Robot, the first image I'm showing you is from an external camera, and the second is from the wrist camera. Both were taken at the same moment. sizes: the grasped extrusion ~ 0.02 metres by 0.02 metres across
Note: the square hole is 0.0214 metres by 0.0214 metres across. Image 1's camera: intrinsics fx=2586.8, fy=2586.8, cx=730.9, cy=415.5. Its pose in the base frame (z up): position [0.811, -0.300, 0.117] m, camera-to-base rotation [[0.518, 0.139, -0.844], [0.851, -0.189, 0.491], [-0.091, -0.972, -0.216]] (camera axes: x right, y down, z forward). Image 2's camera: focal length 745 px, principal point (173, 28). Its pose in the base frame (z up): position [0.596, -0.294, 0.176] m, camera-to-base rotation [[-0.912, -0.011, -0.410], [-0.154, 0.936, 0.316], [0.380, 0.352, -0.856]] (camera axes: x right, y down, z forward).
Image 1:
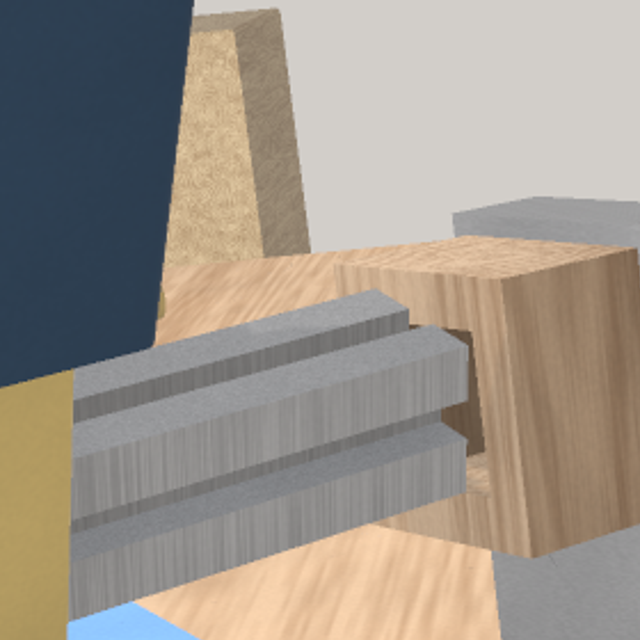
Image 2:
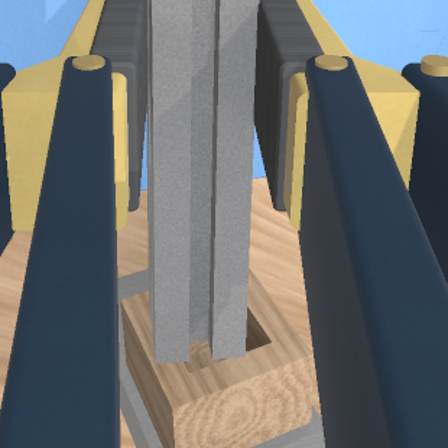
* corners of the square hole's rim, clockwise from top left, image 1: (370, 319), (471, 331), (491, 498), (390, 478)
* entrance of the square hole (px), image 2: (212, 325)
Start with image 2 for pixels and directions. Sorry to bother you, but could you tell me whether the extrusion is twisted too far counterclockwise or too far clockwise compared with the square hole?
Clockwise
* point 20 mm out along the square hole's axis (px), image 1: (299, 441)
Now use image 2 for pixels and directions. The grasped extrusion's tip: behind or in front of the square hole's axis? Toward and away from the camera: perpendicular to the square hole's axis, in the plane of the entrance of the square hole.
in front
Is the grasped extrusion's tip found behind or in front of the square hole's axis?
in front
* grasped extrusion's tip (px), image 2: (194, 328)
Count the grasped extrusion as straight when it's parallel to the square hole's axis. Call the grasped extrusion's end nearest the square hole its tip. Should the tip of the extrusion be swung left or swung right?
It should be swung right.
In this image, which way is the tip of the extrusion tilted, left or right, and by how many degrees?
Left, 2 degrees
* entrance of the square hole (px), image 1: (429, 407)
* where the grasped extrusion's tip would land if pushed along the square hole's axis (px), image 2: (195, 346)
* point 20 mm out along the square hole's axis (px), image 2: (210, 260)
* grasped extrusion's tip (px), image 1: (420, 389)
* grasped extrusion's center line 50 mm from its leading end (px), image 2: (196, 136)
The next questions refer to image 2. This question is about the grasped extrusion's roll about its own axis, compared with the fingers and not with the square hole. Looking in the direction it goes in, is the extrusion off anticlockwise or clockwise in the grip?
anticlockwise
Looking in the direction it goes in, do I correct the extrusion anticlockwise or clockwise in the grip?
clockwise
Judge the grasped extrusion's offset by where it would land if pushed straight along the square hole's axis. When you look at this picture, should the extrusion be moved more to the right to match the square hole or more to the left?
right
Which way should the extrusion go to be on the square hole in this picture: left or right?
right
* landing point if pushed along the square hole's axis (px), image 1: (455, 380)
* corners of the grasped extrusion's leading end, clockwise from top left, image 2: (148, 302), (229, 296), (245, 356), (155, 363)
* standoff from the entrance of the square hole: 0.006 m
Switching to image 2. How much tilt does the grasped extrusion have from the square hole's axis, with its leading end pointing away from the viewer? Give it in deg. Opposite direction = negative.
-4
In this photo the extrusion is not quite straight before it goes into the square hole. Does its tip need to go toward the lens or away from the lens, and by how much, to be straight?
Away from the lens, 4°
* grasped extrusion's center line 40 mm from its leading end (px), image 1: (131, 474)
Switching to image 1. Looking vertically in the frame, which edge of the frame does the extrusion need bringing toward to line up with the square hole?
The bottom edge
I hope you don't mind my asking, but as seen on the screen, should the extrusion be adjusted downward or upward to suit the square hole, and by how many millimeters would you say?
Downward, 2 mm
